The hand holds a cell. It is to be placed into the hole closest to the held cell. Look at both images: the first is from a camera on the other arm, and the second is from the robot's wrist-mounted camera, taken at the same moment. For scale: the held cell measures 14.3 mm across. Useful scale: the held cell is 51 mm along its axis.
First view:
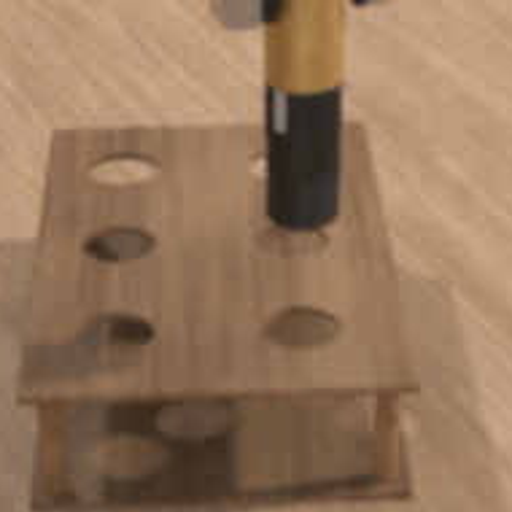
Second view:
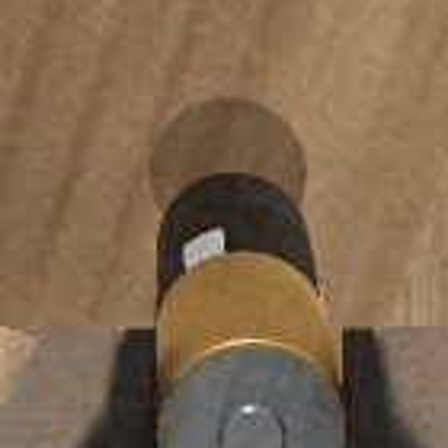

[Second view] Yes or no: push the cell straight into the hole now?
Yes. It's lined up and straight, so slide it straight in.
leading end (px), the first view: [302, 214]
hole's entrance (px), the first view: [301, 327]
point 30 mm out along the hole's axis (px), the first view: [301, 189]
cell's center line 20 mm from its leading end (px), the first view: [303, 113]
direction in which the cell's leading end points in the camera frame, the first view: [0.00, 0.75, 0.66]
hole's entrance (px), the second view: [227, 174]
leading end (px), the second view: [232, 245]
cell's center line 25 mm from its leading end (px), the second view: [241, 327]
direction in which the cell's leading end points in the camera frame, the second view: [-0.03, -0.31, 0.95]
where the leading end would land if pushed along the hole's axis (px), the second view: [227, 177]
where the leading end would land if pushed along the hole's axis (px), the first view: [301, 328]

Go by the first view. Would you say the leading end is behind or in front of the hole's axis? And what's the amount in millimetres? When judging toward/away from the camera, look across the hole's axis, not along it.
in front, 0.3 mm
